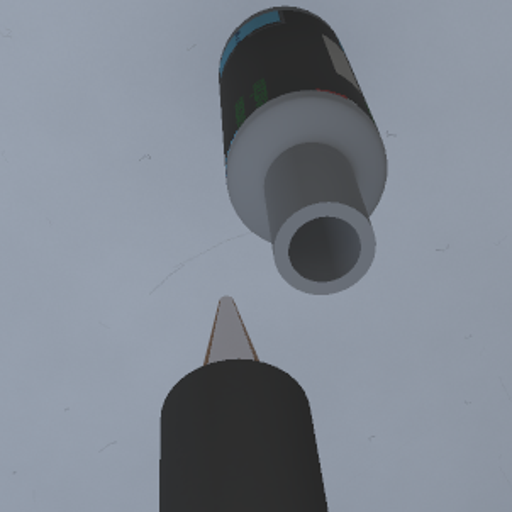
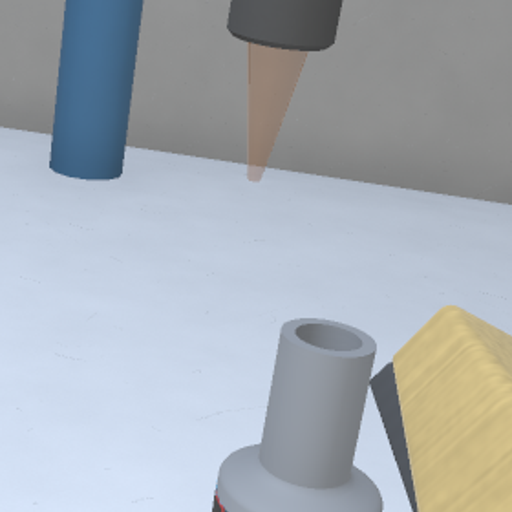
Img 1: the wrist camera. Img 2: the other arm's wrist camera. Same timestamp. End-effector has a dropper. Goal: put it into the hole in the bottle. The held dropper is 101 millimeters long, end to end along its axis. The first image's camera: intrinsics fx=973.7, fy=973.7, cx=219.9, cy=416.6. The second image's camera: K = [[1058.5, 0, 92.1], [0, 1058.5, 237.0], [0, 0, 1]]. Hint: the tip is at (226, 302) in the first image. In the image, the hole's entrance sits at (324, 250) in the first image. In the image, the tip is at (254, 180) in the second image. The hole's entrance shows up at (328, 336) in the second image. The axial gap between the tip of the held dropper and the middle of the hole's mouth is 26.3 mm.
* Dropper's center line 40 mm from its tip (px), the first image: (241, 495)
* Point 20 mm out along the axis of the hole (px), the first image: (339, 309)
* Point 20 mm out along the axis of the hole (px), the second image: (348, 234)
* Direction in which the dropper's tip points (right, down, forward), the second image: [-0.11, 0.93, 0.36]
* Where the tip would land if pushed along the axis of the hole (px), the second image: (232, 313)
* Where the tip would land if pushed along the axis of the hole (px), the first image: (221, 222)
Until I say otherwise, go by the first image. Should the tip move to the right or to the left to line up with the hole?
Right
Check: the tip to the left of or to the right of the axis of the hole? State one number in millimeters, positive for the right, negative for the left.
-16.3
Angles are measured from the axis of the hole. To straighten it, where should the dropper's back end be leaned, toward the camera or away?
It should be leaned toward the camera.
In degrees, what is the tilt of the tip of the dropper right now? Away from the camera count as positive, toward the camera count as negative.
-3°
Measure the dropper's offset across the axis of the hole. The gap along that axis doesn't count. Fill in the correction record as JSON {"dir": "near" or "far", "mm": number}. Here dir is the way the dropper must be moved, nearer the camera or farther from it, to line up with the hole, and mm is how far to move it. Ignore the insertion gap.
{"dir": "far", "mm": 8.1}
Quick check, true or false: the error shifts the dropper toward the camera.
True
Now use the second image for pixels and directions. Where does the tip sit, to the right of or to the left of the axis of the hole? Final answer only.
Left
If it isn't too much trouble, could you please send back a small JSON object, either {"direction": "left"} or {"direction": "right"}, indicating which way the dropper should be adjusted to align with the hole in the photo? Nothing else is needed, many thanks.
{"direction": "right"}
